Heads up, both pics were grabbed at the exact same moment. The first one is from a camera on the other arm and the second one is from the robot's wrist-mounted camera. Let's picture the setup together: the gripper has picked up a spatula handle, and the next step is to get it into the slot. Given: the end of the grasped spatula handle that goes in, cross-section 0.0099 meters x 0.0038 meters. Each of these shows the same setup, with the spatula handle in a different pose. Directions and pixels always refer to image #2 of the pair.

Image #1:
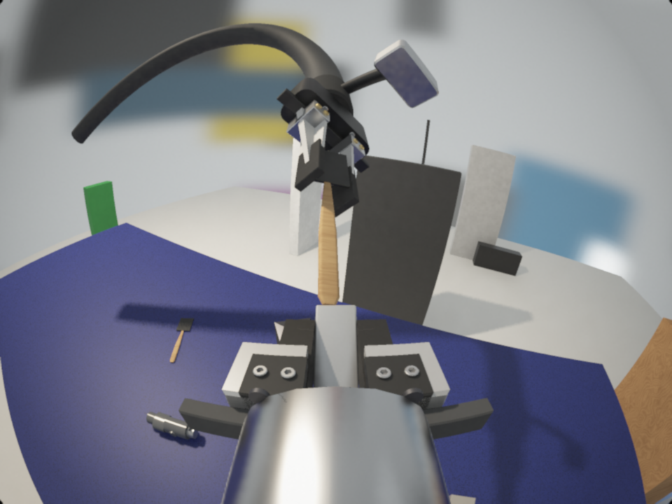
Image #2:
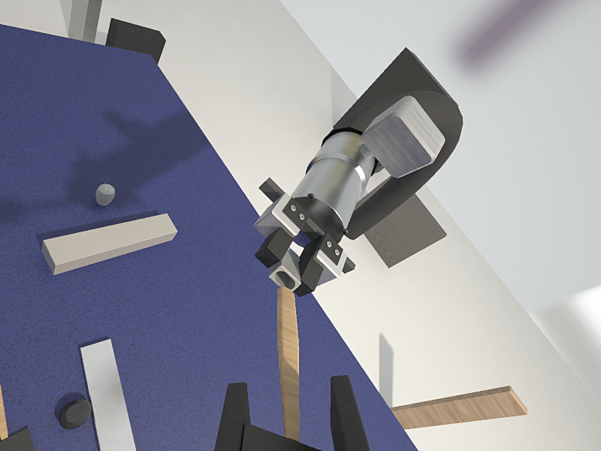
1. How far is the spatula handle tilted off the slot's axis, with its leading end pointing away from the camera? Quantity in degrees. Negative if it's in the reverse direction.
-2
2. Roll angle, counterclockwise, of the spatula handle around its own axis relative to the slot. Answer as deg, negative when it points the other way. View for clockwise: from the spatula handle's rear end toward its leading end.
16
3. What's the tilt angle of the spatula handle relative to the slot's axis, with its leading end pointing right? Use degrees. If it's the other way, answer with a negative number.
-1
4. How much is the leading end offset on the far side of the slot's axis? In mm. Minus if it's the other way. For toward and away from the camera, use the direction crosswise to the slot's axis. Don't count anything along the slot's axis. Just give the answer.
3.8
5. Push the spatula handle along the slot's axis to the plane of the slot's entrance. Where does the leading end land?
(285, 286)
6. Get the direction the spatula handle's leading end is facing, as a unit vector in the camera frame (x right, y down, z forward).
[-0.07, -0.29, 0.95]

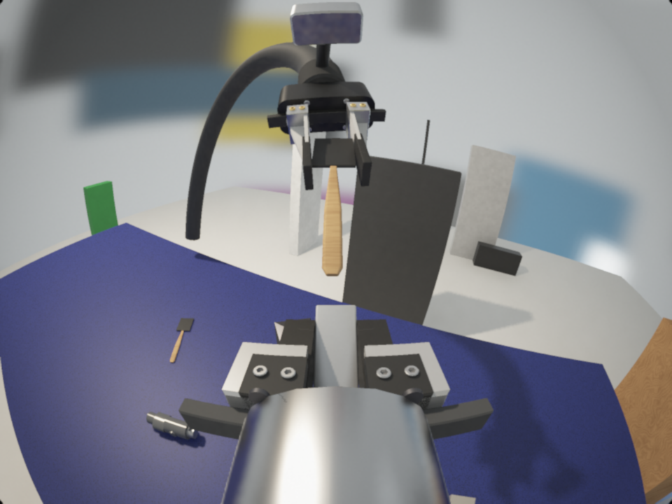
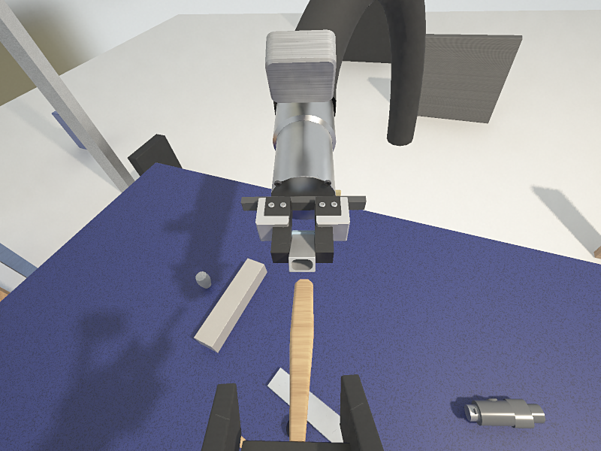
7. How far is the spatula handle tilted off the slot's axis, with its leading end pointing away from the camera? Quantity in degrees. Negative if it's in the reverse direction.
0
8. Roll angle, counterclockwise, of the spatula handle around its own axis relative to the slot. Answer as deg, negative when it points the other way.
0
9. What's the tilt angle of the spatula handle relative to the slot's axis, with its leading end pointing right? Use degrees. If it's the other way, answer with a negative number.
0
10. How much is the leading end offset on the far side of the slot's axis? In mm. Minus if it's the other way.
0.4
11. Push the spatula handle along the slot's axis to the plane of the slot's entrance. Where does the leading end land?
(304, 265)
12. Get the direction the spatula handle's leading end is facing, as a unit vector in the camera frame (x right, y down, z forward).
[0.03, -0.36, 0.93]

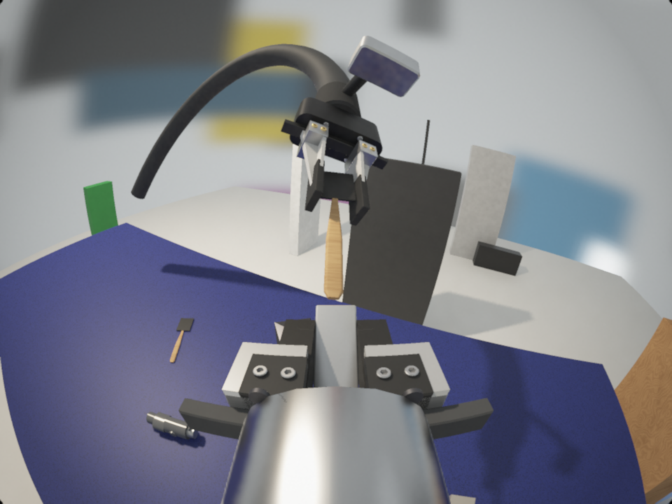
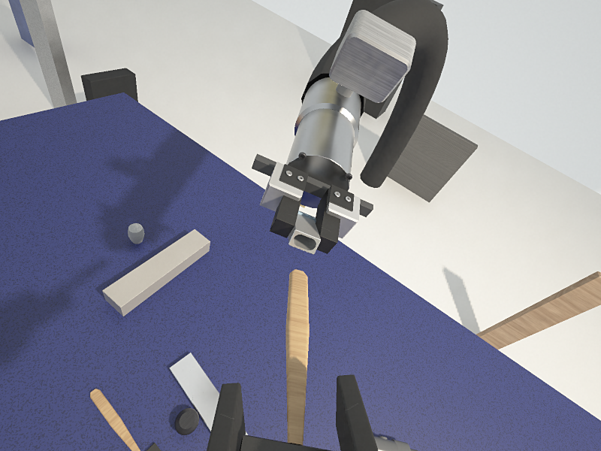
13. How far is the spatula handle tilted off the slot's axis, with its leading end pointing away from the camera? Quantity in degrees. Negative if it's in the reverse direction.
-7
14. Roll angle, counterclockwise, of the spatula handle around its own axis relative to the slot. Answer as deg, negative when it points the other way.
7
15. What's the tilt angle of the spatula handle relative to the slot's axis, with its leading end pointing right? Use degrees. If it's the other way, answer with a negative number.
4
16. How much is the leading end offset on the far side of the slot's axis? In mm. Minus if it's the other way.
11.6
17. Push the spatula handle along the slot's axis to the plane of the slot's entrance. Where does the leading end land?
(297, 262)
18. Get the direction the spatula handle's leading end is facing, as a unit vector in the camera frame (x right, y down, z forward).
[0.01, -0.43, 0.90]

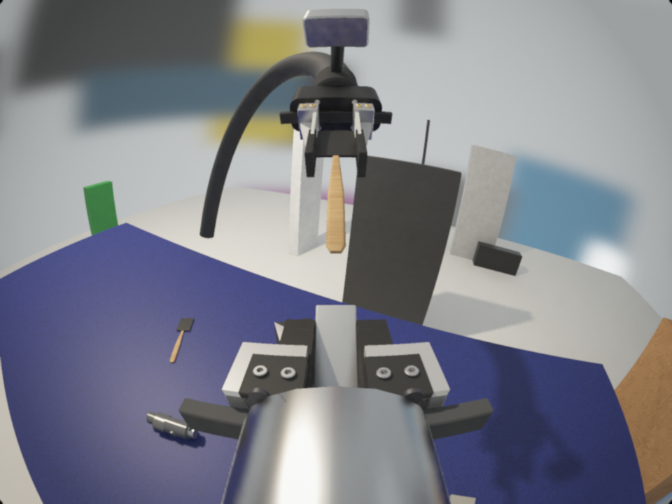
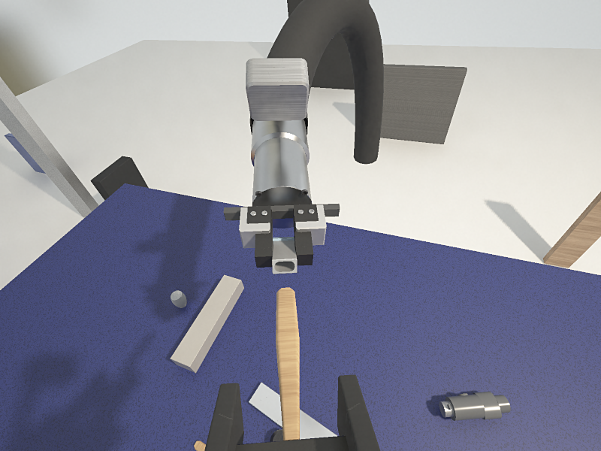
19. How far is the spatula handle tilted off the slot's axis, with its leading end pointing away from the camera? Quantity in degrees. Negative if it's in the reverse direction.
0
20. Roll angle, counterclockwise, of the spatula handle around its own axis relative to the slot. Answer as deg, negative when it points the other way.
0
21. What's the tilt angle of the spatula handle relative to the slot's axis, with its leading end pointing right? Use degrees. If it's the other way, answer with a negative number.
0
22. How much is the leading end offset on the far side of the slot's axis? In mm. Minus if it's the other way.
0.0
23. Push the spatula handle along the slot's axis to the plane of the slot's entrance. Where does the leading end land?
(284, 266)
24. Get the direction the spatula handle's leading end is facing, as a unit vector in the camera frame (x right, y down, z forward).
[-0.07, -0.29, 0.95]

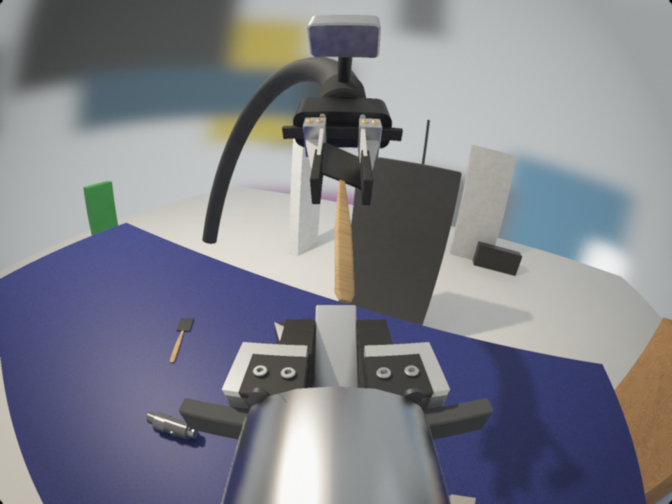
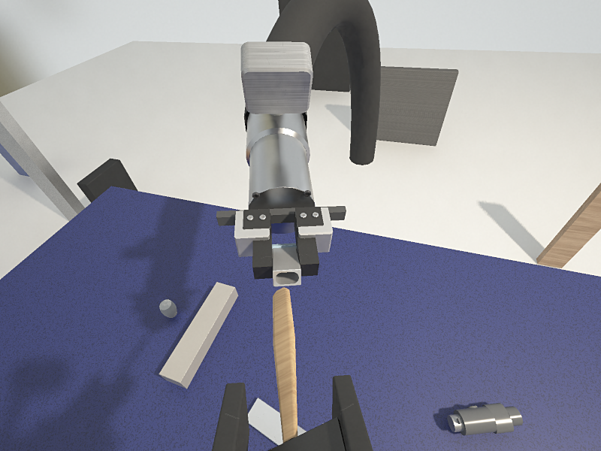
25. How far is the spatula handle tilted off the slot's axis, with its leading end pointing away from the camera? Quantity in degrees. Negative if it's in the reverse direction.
0
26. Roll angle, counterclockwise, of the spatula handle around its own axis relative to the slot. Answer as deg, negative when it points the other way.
26
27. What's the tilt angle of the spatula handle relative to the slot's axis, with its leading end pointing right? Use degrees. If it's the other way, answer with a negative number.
0
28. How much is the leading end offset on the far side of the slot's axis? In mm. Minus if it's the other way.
4.1
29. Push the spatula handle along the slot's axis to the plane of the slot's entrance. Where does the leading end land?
(280, 285)
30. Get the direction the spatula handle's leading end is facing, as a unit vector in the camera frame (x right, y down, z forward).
[-0.10, -0.28, 0.96]
